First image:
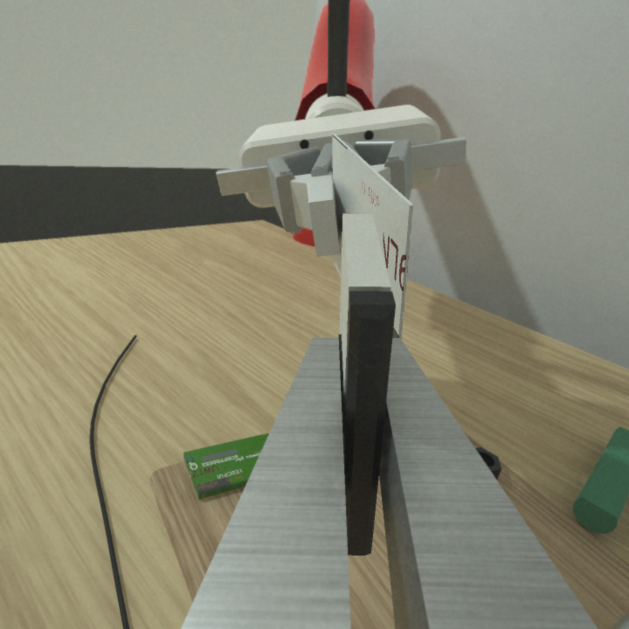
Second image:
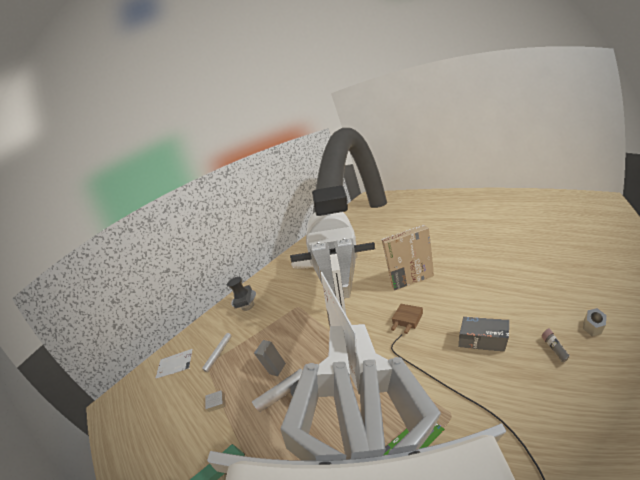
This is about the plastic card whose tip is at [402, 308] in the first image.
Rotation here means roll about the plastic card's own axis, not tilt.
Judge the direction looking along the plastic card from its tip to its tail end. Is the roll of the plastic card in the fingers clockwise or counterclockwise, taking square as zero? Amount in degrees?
clockwise, 6°

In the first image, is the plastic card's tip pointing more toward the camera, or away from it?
toward

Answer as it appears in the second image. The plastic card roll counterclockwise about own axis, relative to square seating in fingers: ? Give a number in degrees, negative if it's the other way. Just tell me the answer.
6
